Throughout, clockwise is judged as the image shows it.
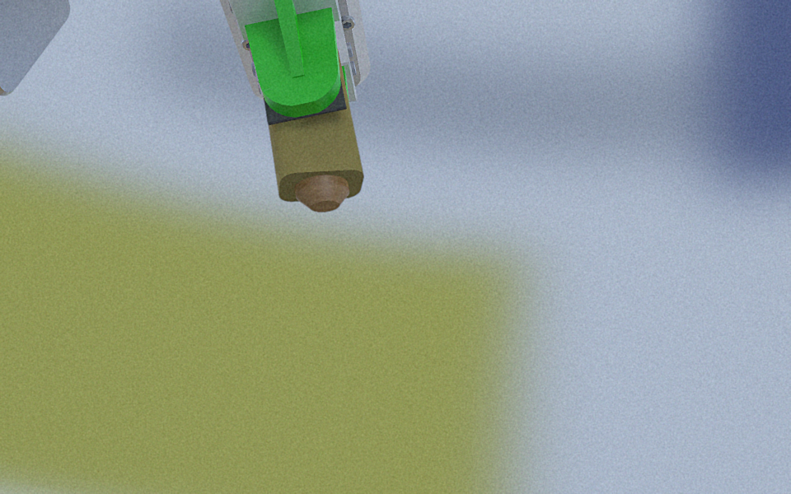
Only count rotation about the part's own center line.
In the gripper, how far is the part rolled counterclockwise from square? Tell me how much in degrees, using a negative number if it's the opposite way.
-15
